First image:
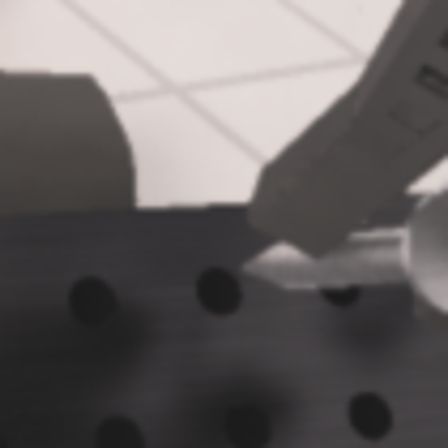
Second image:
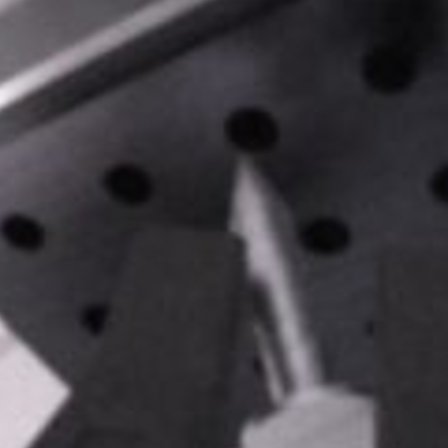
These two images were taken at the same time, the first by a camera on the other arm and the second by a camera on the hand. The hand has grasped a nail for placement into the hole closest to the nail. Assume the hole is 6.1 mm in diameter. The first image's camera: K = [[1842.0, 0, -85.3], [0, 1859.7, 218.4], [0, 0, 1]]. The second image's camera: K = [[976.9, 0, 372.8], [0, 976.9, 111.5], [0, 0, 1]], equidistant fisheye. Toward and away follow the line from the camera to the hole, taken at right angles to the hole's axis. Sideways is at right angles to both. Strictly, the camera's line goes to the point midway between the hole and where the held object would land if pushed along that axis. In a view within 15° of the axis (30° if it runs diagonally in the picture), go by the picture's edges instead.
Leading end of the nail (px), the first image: (244, 268)
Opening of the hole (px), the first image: (219, 291)
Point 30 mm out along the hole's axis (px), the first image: (346, 205)
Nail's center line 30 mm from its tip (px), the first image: (432, 252)
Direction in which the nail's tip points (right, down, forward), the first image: [-0.49, 0.08, 0.87]
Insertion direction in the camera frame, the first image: [-0.30, 0.33, 0.89]
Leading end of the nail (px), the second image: (243, 157)
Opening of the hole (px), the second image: (251, 130)
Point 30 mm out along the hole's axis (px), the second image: (212, 332)
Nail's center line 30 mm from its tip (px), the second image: (311, 408)
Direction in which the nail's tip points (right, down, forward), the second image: [-0.27, -0.65, 0.71]
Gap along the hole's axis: 6.3 mm
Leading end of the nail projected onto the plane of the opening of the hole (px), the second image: (250, 123)
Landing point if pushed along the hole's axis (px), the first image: (220, 284)
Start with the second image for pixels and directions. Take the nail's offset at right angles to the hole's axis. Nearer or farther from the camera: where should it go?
farther
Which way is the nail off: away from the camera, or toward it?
toward
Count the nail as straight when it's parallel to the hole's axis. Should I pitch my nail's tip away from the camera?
Yes.
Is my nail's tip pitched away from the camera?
No.
